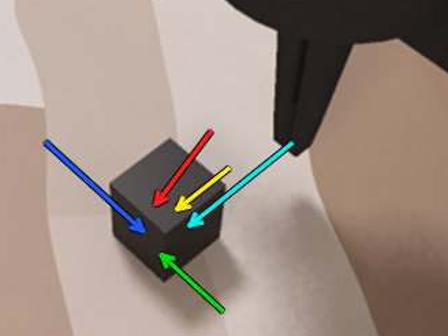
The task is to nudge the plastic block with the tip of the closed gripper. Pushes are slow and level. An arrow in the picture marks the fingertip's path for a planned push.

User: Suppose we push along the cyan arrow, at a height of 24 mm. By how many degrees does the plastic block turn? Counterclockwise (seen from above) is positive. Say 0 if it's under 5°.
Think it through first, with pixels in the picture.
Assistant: The push goes from [291, 143] to [190, 225].
In the picture, it goes mostly left.
The center of mass is at [166, 211]. Projected to the push's height, it's at [167, 201].
The push's line passes below the center of mass.
Pushing left, below the center of mass, turns it clockwise.
Answer: -36
